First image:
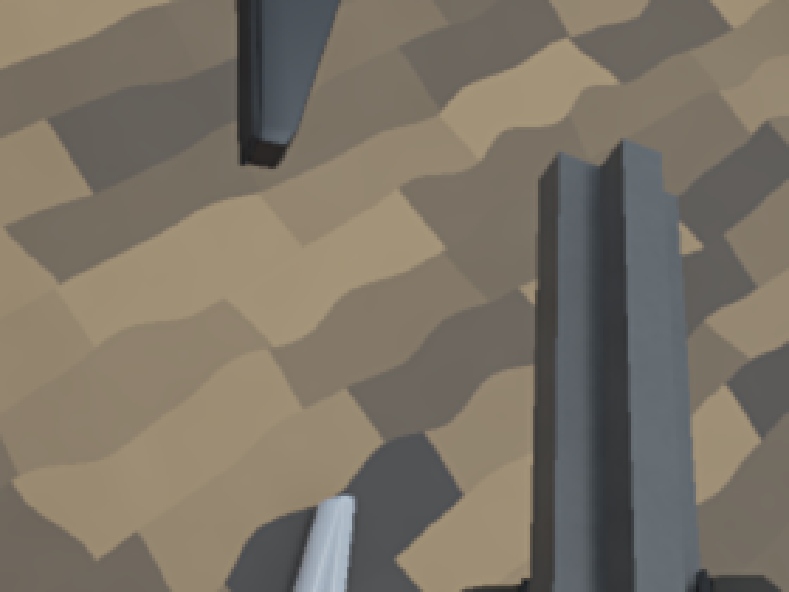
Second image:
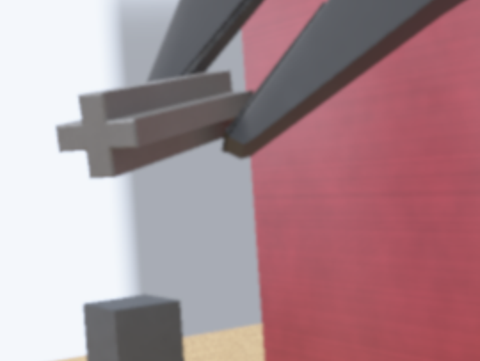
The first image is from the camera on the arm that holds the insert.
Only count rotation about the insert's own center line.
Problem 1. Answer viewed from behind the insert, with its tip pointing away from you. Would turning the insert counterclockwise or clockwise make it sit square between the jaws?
counterclockwise
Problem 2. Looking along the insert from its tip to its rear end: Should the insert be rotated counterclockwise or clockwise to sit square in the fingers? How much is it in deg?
30° clockwise
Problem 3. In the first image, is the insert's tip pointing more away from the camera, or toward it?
away
